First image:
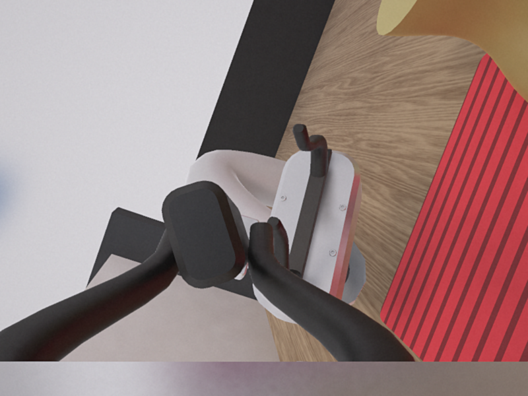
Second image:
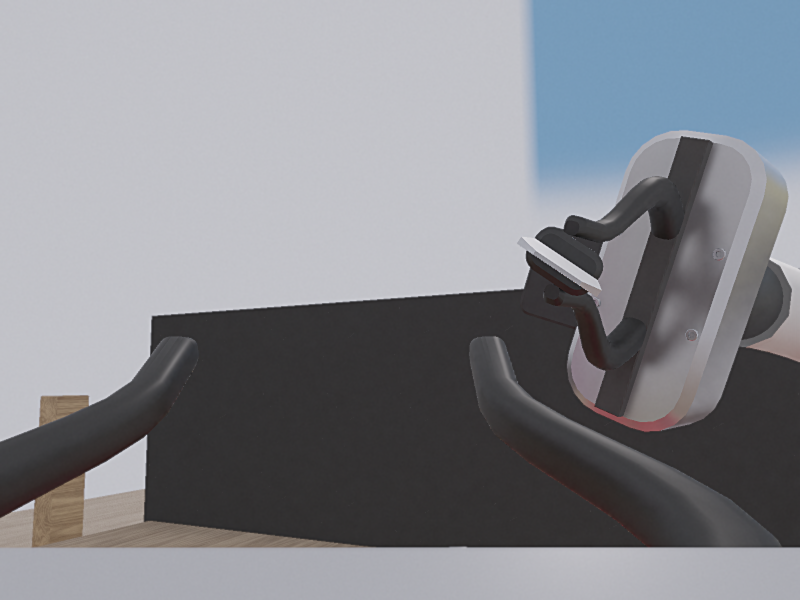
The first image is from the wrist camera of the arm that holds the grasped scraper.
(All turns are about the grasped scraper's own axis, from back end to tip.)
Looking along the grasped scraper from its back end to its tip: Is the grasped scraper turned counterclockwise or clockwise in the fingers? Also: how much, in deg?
18° counterclockwise

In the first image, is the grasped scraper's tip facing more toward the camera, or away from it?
away

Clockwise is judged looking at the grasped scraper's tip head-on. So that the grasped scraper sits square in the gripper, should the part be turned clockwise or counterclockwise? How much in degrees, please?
18° counterclockwise

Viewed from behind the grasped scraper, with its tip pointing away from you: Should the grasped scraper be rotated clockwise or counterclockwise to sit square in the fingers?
clockwise

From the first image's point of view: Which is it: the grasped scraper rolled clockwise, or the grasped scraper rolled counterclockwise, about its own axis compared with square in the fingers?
counterclockwise
